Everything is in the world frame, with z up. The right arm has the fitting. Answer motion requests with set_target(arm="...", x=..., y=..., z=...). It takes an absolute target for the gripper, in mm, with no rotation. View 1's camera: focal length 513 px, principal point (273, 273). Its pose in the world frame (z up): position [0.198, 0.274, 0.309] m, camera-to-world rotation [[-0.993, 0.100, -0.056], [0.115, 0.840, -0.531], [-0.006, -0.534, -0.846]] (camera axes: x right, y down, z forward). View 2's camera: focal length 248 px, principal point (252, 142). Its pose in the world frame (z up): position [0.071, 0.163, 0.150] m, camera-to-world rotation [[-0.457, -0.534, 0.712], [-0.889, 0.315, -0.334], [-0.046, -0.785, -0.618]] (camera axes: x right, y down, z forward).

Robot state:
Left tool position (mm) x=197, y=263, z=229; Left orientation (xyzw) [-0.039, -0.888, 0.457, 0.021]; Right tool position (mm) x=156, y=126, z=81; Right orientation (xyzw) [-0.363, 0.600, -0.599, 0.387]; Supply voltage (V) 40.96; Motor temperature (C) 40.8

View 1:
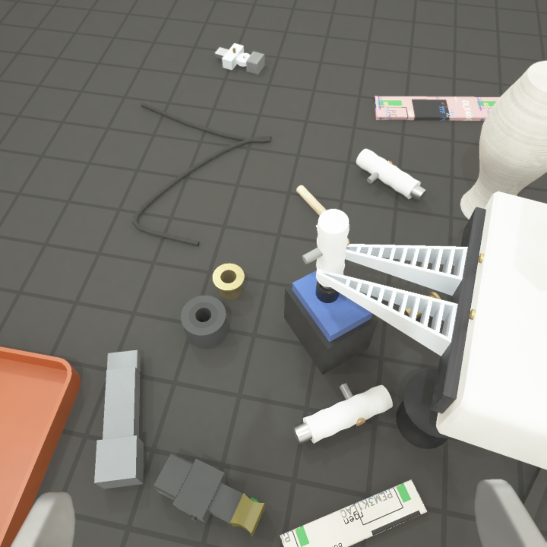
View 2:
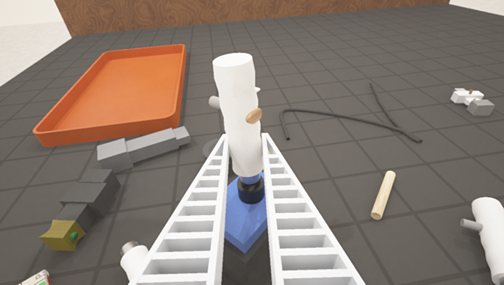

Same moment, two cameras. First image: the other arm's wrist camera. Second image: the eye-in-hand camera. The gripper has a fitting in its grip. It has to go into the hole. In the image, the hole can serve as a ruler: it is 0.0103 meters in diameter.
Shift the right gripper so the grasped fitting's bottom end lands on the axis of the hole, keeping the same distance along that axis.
set_target(arm="right", x=156, y=126, z=81)
